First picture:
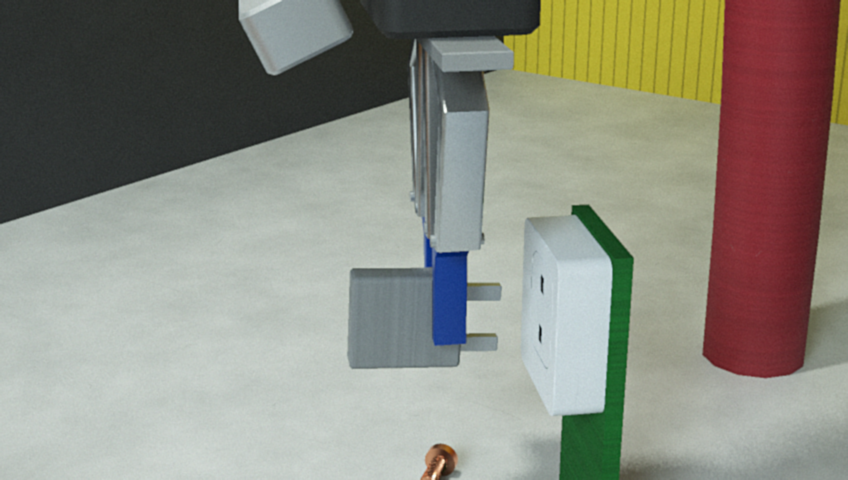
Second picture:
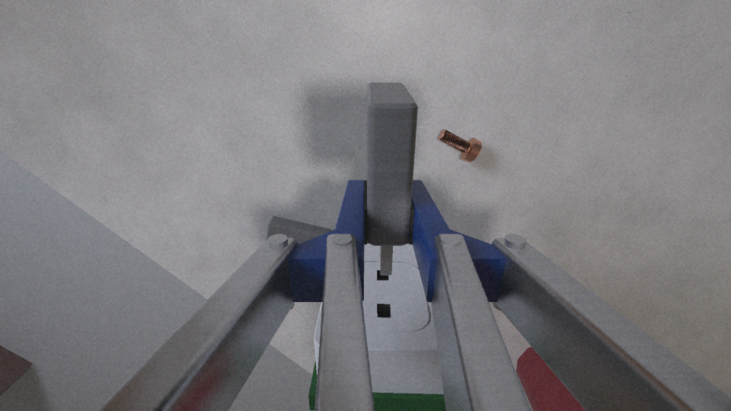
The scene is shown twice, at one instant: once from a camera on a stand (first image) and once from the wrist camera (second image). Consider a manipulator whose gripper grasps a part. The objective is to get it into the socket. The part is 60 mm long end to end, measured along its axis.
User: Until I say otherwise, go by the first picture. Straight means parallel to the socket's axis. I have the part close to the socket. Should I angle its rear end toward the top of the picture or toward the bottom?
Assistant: Bottom
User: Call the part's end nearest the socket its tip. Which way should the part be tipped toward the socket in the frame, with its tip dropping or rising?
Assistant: rising
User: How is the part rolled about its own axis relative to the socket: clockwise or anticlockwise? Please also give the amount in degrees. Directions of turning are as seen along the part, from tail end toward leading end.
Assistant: Anticlockwise, 2°
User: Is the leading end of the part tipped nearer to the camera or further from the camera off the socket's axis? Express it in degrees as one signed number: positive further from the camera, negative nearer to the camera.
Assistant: +1
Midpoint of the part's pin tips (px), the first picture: (498, 316)
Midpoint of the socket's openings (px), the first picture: (541, 309)
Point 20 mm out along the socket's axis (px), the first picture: (492, 312)
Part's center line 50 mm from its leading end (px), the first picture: (375, 318)
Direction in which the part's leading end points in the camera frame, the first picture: [0.99, 0.00, 0.16]
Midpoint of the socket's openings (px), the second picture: (383, 291)
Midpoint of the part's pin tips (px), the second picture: (384, 252)
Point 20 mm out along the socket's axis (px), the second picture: (384, 249)
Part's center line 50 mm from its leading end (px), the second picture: (387, 124)
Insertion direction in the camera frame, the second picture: [0.00, 0.91, 0.42]
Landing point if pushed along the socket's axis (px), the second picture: (383, 288)
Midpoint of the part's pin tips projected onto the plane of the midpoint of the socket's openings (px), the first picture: (540, 314)
